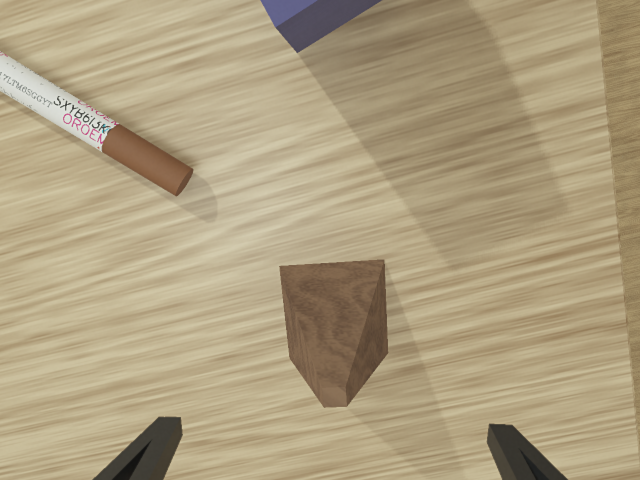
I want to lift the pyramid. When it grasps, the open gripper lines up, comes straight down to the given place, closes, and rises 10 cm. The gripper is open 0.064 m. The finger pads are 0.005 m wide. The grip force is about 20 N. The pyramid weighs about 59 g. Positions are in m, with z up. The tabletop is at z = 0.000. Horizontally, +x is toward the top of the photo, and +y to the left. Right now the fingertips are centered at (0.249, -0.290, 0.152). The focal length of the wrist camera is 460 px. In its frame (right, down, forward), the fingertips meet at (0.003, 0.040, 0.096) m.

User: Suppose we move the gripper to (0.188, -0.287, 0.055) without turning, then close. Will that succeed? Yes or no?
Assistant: No

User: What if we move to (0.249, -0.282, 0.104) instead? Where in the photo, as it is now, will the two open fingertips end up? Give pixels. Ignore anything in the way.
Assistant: (206, 320) and (411, 323)

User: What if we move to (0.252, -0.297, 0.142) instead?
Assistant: (221, 386) and (504, 392)

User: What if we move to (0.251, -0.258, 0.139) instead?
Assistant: (63, 378) and (331, 383)

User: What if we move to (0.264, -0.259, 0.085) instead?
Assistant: (149, 255) and (335, 257)

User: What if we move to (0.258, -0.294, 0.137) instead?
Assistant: (213, 351) and (486, 356)

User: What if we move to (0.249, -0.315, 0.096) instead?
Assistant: (311, 310) and (510, 313)

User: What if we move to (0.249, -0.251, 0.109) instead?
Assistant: (97, 327) and (307, 330)
